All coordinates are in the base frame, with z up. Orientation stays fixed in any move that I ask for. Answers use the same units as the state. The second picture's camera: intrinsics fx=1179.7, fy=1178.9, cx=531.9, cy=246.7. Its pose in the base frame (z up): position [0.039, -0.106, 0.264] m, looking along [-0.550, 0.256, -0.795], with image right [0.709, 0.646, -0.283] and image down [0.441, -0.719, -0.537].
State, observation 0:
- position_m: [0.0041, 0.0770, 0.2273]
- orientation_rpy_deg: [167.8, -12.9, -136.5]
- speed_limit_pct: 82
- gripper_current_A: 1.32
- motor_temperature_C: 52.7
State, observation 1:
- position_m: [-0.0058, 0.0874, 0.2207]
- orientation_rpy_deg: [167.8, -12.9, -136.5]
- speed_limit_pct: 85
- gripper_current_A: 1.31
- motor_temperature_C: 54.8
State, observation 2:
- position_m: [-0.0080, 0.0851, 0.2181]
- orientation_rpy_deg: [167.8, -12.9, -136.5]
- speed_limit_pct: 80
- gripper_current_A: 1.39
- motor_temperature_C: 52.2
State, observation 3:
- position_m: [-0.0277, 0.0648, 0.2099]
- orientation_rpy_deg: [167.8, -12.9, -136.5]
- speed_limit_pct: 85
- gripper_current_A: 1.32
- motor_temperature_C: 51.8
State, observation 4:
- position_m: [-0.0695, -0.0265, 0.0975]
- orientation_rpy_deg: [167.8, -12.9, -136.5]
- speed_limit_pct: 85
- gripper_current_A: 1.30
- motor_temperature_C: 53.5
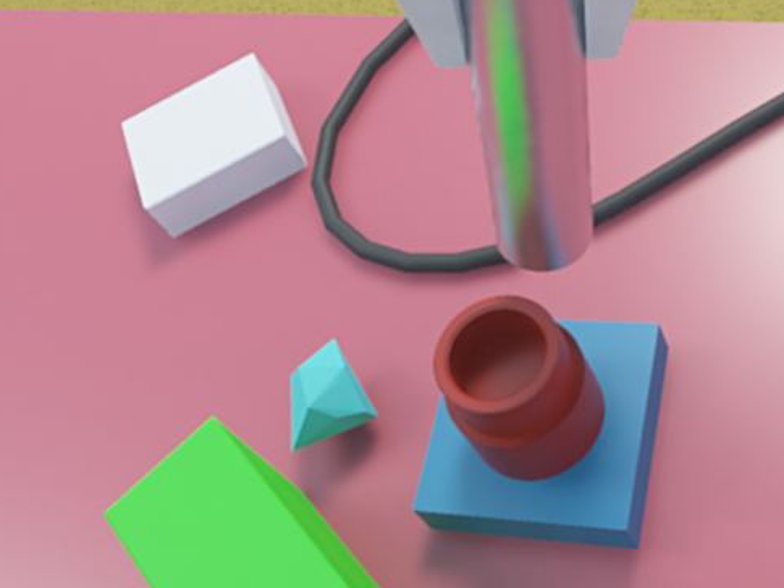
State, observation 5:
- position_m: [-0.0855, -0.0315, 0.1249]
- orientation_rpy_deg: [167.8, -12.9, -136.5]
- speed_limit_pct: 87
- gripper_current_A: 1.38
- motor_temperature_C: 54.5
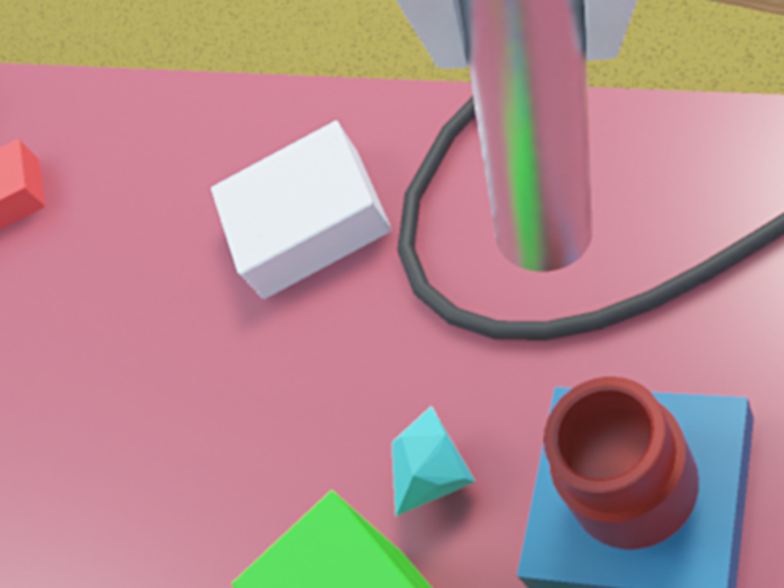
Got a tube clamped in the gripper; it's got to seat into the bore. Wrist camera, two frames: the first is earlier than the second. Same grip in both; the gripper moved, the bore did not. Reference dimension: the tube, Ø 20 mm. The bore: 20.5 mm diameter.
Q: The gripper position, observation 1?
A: [-0.0058, 0.0874, 0.2207]
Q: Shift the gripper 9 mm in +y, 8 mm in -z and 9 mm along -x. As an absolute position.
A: [-0.0945, -0.0225, 0.1169]
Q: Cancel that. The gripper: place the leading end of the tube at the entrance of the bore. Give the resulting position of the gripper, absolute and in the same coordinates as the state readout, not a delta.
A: [-0.0624, -0.0516, 0.0922]
